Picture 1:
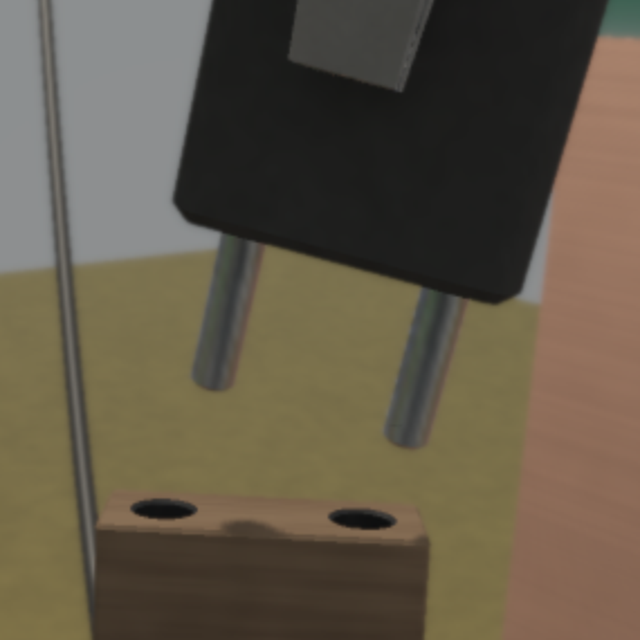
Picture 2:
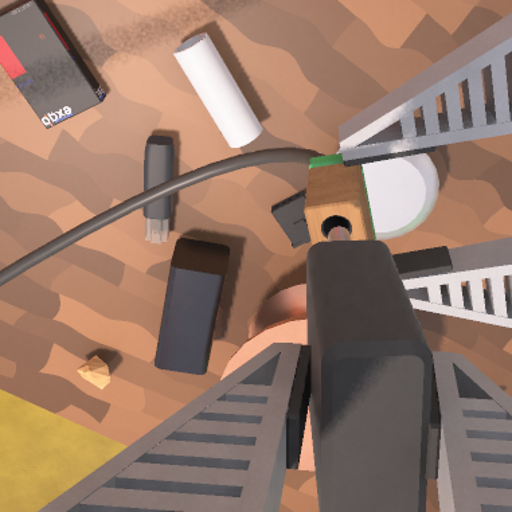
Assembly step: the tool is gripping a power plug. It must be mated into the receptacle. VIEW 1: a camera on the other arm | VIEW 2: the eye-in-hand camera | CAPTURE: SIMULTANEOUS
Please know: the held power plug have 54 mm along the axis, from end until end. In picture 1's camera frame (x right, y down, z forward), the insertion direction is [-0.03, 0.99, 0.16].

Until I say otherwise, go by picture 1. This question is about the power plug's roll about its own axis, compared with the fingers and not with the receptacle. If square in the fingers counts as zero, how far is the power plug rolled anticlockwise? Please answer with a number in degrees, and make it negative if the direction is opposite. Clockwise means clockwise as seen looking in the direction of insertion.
+1
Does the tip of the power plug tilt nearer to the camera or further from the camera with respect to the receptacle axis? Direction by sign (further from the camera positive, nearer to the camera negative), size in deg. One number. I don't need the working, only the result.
+9
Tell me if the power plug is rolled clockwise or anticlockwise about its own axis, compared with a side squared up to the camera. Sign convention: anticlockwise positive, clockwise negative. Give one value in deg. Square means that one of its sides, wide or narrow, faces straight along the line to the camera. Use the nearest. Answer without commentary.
-6
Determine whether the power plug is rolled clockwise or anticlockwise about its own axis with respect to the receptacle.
clockwise
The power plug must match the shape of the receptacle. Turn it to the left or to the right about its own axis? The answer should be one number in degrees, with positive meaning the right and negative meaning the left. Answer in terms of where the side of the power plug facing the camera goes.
+11
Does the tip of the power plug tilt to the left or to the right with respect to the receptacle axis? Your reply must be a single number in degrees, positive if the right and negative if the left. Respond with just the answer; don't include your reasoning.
-10
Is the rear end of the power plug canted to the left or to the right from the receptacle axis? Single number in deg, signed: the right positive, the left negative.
+10
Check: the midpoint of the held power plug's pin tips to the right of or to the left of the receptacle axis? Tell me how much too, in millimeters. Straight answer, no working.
right, 3.7 mm
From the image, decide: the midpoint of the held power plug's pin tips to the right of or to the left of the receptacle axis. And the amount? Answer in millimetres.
right, 3.7 mm
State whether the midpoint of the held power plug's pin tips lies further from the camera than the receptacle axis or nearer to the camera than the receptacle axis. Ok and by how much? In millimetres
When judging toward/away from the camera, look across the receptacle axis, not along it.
further, 0.5 mm
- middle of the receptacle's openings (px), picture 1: x=262, y=513
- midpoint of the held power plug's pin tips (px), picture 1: x=305, y=412
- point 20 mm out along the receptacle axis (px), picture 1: x=271, y=307
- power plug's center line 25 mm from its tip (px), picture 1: x=369, y=157
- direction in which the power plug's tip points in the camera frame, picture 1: [-0.20, 0.93, 0.32]
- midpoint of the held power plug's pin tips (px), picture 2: x=338, y=280
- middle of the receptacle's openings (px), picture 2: x=344, y=265
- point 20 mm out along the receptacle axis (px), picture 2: x=343, y=327
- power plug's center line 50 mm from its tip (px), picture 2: x=373, y=436
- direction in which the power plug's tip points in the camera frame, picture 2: [-0.07, -0.27, 0.96]
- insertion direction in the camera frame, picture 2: [0.04, -0.46, 0.89]
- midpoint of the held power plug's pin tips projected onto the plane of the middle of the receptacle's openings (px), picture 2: x=339, y=251
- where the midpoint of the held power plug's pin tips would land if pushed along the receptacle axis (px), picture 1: x=301, y=514
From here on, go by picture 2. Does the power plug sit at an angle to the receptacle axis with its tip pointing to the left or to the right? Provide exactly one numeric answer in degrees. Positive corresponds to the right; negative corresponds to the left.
-6
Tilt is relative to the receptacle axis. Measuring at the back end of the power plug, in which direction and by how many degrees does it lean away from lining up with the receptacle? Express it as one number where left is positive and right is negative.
-6°
